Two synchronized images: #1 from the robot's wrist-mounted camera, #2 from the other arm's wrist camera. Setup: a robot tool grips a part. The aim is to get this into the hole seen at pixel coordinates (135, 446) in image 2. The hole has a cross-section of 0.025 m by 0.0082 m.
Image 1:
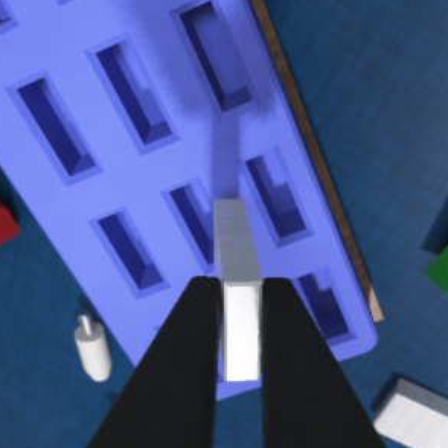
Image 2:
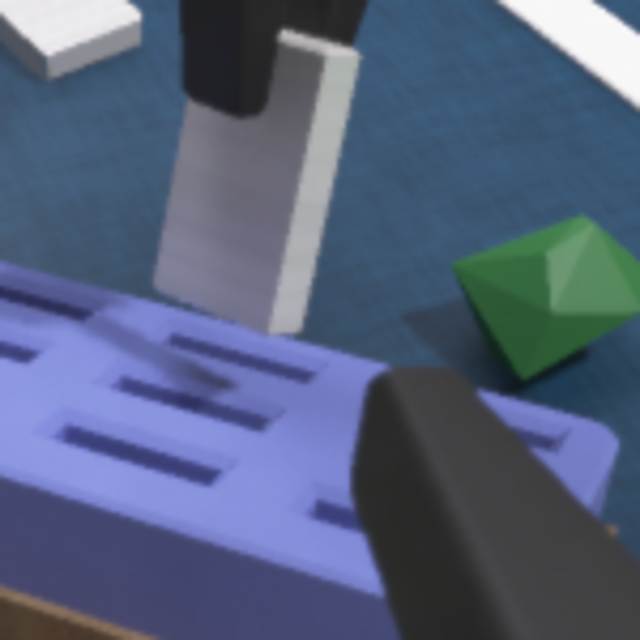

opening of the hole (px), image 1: [130, 254]
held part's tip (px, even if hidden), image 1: [228, 241]
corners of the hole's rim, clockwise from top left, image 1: [95, 223], [121, 213], [163, 284], [138, 293]
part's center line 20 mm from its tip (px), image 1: [234, 279]
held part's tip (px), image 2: [224, 312]
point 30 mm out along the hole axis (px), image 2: [165, 253]
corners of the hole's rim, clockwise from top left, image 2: [46, 432], [68, 413], [225, 460], [206, 480]
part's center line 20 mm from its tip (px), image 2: [249, 187]
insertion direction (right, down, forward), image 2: [-0.09, 0.90, 0.43]
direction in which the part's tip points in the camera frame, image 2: [-0.13, 0.93, 0.35]
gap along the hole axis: 12 mm
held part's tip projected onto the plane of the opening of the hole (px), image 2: [212, 380]
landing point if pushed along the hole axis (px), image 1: [229, 221]
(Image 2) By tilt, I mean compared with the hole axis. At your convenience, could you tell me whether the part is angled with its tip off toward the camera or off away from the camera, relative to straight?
Toward
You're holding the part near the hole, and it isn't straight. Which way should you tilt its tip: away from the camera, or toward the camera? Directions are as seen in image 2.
away
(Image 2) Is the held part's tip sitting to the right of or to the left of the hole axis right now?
right
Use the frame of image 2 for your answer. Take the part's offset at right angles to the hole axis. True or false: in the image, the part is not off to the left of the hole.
True
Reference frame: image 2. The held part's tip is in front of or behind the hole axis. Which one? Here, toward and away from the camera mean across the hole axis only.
behind
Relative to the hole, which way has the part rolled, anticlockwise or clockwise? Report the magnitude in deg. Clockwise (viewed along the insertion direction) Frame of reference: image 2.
clockwise, 24°
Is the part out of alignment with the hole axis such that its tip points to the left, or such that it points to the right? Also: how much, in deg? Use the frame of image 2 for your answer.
left, 2°
